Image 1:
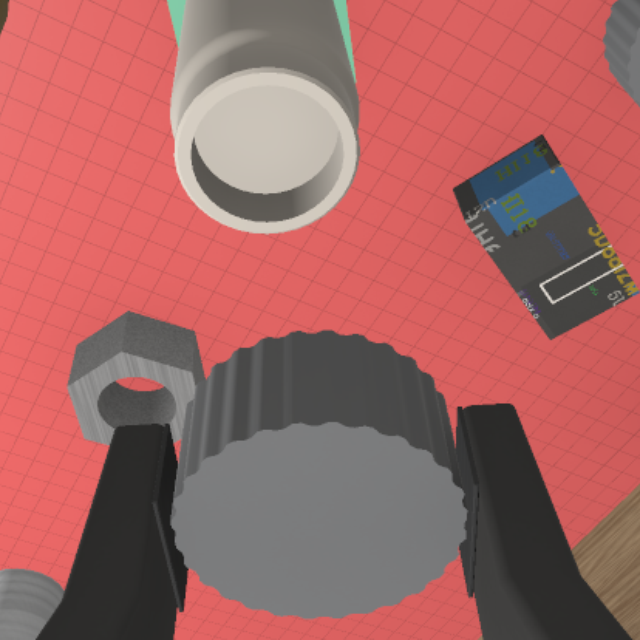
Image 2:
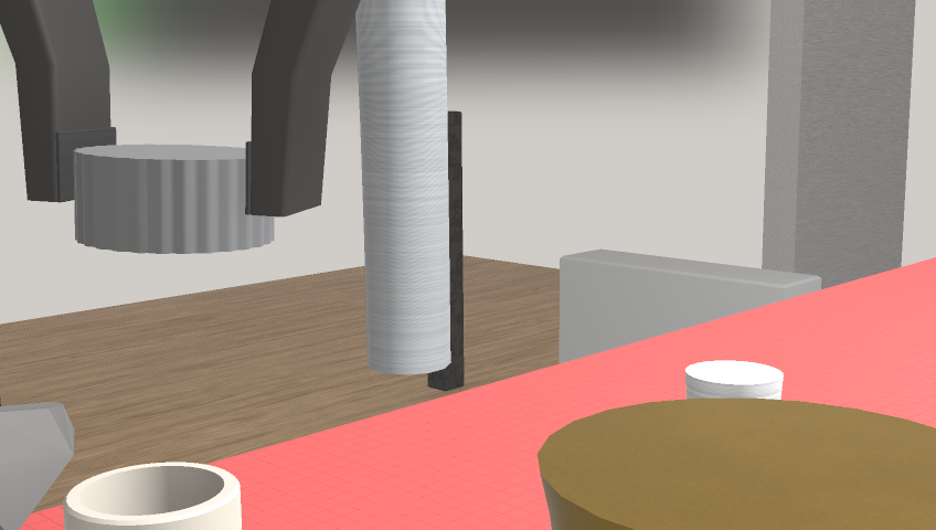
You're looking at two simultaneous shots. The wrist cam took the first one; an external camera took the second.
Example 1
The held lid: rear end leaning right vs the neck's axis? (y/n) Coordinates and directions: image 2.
yes
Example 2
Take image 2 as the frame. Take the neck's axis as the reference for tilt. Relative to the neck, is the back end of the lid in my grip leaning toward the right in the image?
Yes
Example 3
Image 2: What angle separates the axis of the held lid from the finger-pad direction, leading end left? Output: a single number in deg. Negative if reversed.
0
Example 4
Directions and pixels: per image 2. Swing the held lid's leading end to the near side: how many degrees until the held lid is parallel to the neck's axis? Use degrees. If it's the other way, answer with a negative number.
1
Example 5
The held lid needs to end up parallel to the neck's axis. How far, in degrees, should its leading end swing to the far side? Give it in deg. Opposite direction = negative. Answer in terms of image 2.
-1
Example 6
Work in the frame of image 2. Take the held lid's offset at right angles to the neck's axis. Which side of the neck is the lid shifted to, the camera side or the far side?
The far side, 23 mm.
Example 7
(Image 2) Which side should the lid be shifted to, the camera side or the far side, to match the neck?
The camera side, 23 mm.
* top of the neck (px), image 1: (267, 157)
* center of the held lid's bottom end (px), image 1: (316, 433)
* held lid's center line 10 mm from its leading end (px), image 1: (317, 482)
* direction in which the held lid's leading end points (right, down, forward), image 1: [0.00, -0.57, 0.82]
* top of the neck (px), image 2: (152, 489)
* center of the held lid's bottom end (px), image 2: (176, 238)
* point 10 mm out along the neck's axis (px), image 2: (150, 441)
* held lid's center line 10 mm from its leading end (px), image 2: (176, 192)
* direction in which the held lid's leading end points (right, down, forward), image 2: [-0.04, 0.98, 0.17]
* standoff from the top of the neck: 47 mm
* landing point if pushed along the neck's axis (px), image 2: (187, 449)
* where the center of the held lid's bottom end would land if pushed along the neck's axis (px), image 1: (299, 263)
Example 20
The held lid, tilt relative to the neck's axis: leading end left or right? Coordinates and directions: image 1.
right
